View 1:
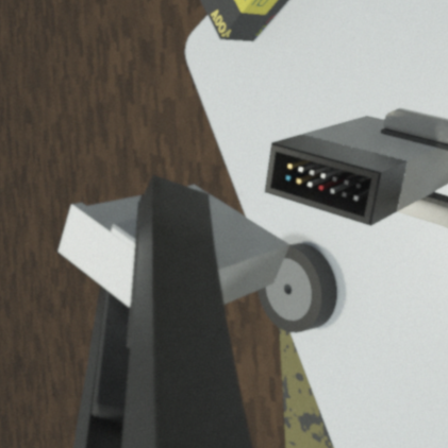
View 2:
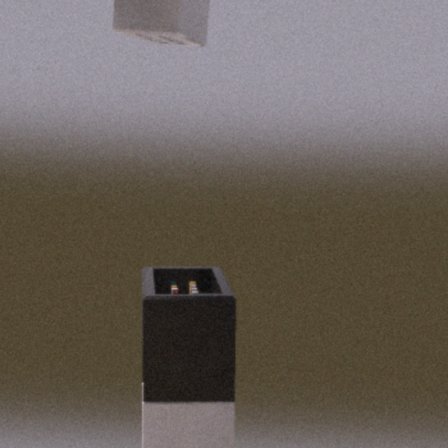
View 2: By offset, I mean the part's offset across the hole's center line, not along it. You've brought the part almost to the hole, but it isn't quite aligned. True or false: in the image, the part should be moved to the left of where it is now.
False
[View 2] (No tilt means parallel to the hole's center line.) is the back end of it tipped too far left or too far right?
right
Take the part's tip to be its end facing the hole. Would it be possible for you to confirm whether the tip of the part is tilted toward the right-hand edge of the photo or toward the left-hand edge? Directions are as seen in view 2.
It is tilted toward the left-hand edge.
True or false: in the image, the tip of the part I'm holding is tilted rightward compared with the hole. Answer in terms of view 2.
False
